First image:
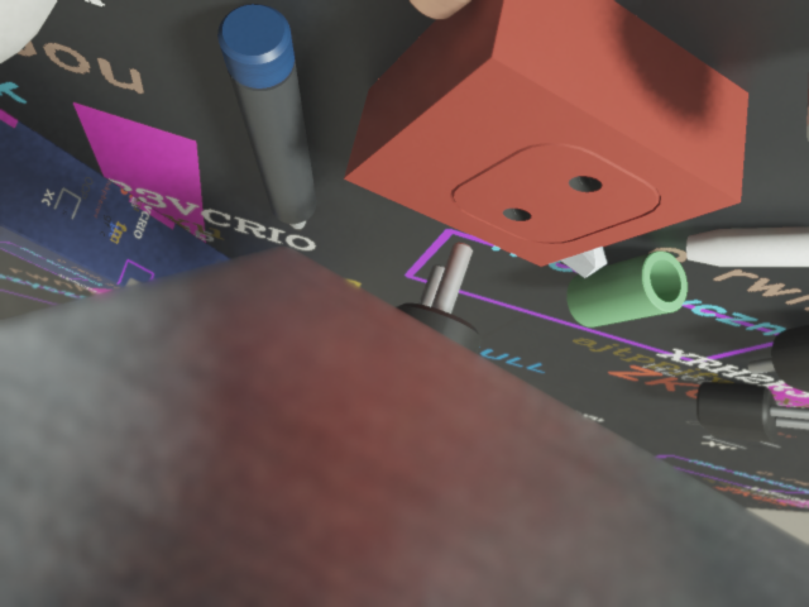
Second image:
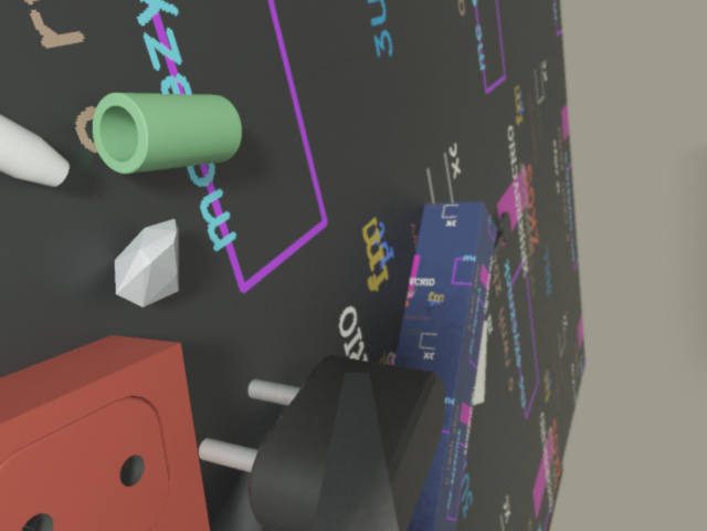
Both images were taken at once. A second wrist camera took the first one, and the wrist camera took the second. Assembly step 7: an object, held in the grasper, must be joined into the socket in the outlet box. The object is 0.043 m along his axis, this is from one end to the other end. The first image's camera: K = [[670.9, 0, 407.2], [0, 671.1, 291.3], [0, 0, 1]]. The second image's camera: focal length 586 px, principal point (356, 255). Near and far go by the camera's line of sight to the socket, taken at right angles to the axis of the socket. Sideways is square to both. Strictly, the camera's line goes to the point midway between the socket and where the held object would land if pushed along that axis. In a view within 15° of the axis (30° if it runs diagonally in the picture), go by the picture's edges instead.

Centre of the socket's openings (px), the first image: (548, 200)
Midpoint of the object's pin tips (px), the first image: (451, 257)
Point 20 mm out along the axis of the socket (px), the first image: (531, 302)
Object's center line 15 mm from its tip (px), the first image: (429, 318)
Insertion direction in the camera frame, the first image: [0.21, -0.93, 0.30]
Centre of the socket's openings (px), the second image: (88, 498)
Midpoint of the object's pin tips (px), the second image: (229, 416)
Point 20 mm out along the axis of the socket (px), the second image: (171, 525)
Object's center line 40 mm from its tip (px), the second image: (402, 455)
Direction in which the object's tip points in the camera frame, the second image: [-0.92, -0.08, 0.39]
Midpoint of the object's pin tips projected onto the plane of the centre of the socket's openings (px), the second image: (217, 414)
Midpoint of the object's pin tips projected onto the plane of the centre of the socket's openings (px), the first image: (454, 243)
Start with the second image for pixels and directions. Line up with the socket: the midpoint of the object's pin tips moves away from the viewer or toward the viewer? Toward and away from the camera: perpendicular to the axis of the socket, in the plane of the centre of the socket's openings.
Toward
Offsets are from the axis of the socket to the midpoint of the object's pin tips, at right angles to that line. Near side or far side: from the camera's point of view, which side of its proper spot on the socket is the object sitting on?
Far side
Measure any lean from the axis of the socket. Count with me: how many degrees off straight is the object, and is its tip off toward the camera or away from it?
7.3 degrees, toward the camera.
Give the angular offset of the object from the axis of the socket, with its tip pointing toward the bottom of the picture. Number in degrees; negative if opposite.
-1.2
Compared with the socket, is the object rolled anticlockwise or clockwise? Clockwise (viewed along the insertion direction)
Anticlockwise
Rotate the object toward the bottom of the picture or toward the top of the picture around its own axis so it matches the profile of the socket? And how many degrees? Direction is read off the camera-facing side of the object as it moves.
Up, 16.3°
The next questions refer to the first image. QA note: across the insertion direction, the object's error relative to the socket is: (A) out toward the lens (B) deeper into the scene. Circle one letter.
B
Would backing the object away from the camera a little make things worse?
Yes
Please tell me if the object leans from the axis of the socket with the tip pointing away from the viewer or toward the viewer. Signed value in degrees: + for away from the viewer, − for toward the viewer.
-1.5
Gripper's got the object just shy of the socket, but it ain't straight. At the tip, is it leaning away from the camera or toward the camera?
Toward
